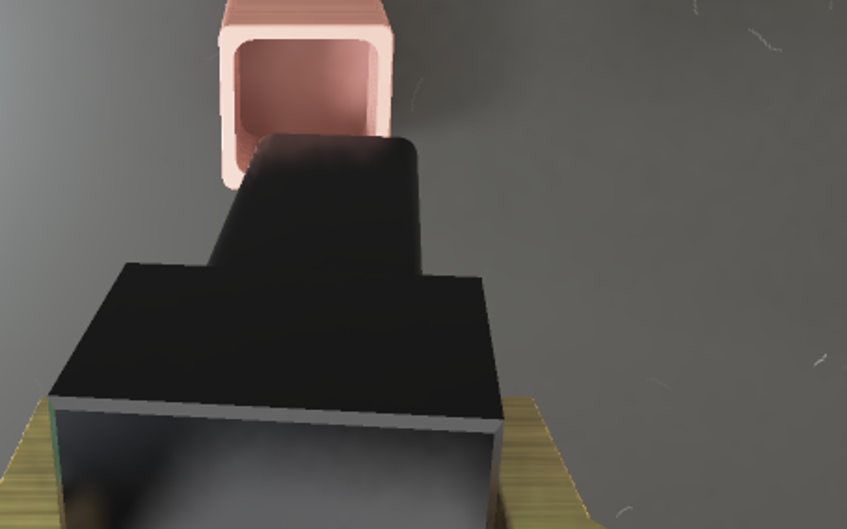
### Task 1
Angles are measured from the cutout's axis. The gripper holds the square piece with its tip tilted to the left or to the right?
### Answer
The tip is tilted to the right.

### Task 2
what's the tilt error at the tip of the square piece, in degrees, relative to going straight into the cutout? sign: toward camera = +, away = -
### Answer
-2.4°

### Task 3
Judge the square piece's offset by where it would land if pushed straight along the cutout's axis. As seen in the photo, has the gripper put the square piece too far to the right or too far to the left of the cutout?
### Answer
It has put it too far to the right.

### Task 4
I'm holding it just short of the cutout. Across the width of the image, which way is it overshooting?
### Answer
To the right.

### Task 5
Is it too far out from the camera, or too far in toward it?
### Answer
Too far out from the camera, 8.2 mm.

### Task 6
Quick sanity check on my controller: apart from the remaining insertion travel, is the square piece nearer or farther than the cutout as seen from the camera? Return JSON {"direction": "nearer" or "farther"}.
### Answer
{"direction": "farther"}
